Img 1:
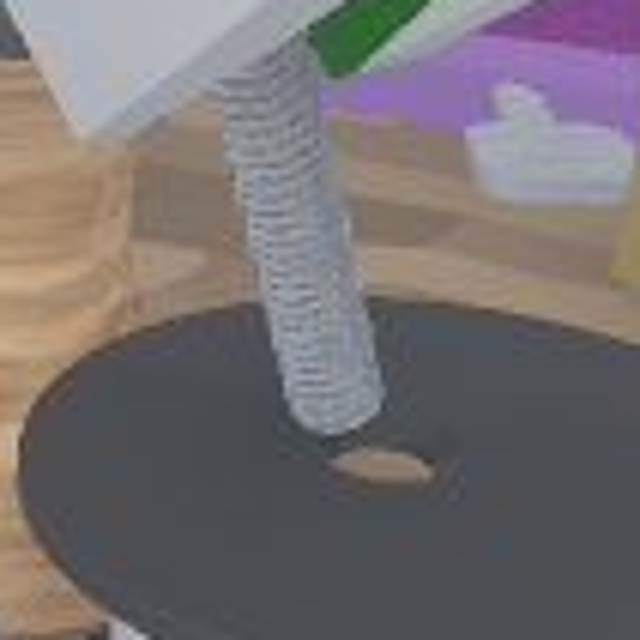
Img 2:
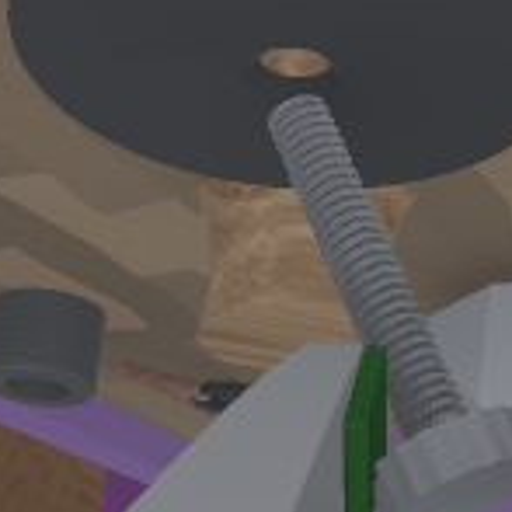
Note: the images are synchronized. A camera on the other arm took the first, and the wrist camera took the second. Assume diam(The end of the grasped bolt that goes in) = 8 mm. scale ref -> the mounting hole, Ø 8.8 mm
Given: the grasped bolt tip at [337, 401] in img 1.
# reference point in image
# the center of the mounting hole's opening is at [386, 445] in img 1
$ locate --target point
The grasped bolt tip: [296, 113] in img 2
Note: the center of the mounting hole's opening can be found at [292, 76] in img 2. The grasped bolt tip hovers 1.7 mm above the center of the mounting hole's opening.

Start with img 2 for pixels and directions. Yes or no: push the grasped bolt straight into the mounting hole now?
No. Tilt the grasped bolt's rear end 25° left and 7° farther from the camera, pivoting on its leading end. Move the grasped bolt 1.0 mm left and 5.8 mm closer to the camera. Then push it straight in.
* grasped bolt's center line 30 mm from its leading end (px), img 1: [275, 133]
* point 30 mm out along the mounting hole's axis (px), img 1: [441, 100]
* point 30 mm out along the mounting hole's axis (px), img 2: [267, 306]
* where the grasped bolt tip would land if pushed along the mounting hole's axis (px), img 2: [297, 102]
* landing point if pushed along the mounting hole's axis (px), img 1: [334, 419]
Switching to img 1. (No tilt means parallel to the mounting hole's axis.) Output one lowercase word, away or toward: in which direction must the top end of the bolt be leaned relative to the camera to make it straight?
away
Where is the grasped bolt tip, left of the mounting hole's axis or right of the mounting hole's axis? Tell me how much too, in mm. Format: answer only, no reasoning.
left, 4.6 mm
